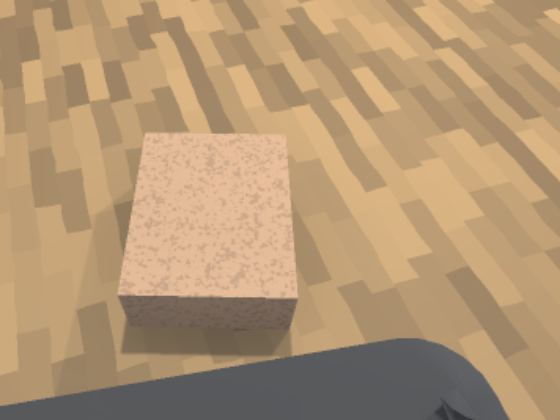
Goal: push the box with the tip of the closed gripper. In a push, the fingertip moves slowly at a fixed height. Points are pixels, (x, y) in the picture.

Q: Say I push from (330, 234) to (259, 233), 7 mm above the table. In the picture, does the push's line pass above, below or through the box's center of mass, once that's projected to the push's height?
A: Through it

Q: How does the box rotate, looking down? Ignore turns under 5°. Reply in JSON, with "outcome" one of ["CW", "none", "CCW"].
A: {"outcome": "none"}
